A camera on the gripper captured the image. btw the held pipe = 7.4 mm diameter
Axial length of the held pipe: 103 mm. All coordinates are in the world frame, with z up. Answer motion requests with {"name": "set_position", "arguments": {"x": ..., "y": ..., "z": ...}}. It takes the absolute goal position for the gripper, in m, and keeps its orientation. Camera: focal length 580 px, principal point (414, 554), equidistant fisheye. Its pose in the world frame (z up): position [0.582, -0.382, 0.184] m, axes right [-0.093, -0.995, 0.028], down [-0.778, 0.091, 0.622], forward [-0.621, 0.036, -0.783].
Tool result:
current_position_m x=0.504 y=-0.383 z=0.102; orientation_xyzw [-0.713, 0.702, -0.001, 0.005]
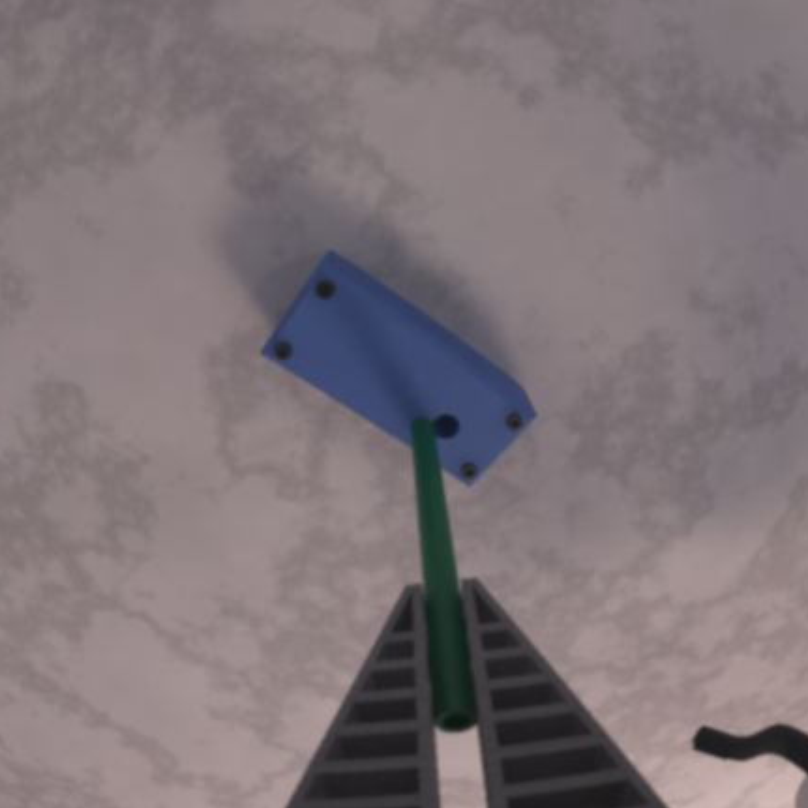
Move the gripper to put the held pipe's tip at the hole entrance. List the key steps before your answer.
Now at x=0.504 y=-0.383 z=0.102
Move by x=-0.001 y=-0.007 z=-0.001
x: 0.504 - 0.001 = 0.503
y: -0.383 - 0.007 = -0.390
z: 0.102 - 0.001 = 0.101
Answer: {"name": "set_position", "arguments": {"x": 0.503, "y": -0.390, "z": 0.101}}
